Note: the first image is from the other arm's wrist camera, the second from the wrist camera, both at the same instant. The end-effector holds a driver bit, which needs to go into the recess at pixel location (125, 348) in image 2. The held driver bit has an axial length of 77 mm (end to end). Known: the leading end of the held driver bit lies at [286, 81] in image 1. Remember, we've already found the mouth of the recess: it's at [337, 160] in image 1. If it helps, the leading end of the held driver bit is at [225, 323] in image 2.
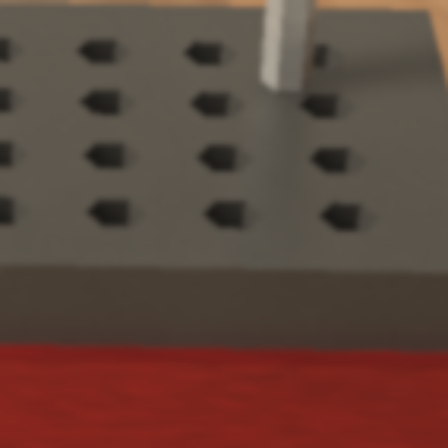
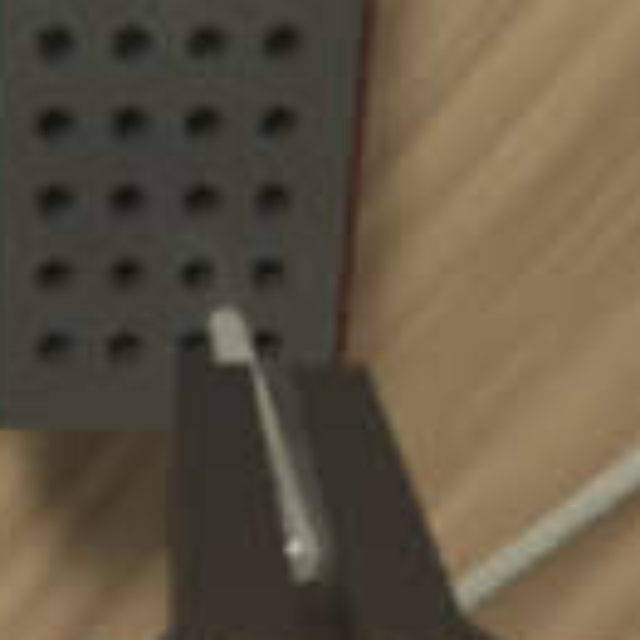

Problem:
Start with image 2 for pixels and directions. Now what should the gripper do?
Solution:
Tilt the driver bit's rear end 3° away from the camera, pivoting on its leading end. Move the driver bit 15 mm left. Then slide it straight in.
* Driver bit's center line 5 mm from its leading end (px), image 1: [289, 37]
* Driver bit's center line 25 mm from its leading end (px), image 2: [244, 386]
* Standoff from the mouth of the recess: 0 mm
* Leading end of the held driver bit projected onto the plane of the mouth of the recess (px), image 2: [225, 323]
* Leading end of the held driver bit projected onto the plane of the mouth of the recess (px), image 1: [285, 84]
